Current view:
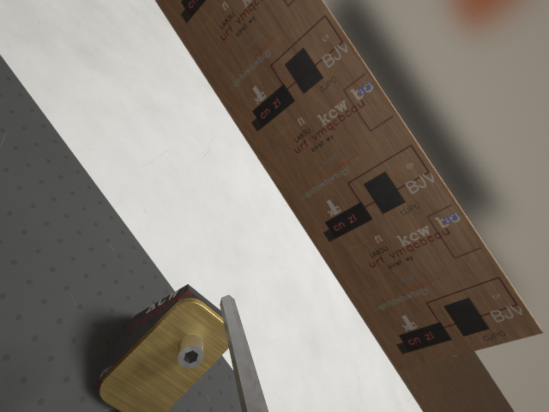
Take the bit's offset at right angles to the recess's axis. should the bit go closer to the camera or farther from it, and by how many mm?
farther from the camera, 34 mm

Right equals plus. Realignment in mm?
-18 mm

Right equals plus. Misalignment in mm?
18 mm

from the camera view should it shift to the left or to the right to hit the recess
to the left
